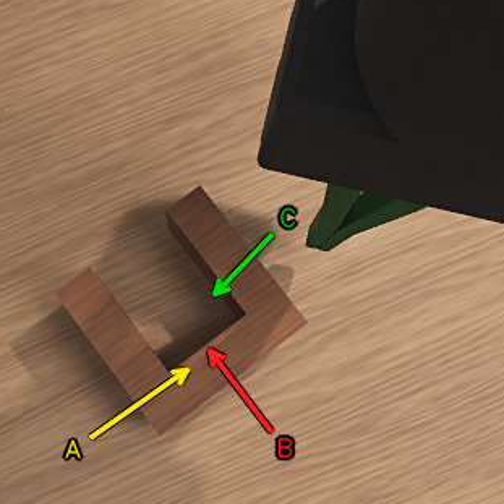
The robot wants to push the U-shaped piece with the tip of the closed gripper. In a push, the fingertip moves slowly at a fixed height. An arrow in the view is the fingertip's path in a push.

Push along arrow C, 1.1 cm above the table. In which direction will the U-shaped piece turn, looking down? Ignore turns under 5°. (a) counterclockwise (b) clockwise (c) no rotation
c
